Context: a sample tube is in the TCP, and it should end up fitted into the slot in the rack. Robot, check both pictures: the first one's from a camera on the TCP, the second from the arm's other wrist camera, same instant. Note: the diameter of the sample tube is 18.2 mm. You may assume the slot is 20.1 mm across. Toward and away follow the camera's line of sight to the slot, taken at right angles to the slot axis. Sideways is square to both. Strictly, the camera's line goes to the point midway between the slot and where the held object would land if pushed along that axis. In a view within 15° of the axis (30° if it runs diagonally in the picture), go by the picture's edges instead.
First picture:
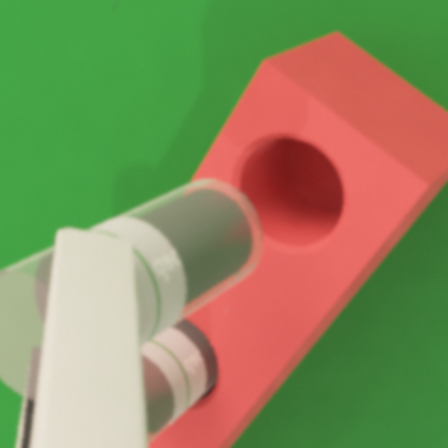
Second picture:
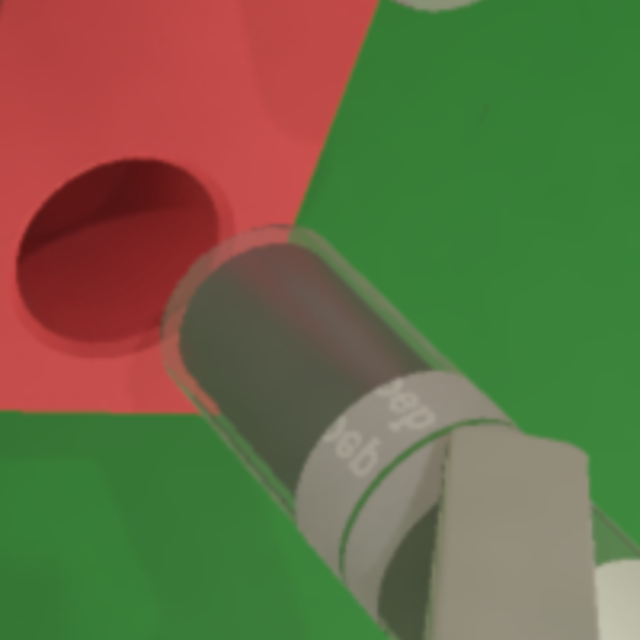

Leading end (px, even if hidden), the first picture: [217, 230]
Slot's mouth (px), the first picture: [287, 194]
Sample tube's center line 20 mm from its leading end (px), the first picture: [149, 268]
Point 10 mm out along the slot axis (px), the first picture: [262, 211]
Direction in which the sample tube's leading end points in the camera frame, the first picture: [0.59, -0.30, 0.75]
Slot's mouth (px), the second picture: [125, 259]
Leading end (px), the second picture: [248, 308]
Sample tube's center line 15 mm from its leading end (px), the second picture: [336, 403]
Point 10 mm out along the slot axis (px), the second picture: [170, 316]
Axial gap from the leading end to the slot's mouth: 1.60 cm
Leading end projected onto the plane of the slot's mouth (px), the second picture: [172, 218]
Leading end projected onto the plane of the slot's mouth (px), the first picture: [260, 202]
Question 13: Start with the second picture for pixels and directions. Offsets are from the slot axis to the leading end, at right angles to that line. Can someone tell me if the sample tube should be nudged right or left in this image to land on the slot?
It should be nudged left.
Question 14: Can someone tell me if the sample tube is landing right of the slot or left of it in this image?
It's landing right of it.
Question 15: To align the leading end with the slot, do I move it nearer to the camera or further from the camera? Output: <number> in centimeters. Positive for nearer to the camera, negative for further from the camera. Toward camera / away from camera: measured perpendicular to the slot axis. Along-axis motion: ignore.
-0.05
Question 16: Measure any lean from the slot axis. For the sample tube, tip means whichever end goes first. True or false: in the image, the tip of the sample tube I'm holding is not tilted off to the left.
False
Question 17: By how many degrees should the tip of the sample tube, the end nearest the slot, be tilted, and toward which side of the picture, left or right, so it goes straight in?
1.9° to the right
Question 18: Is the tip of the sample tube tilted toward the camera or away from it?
toward
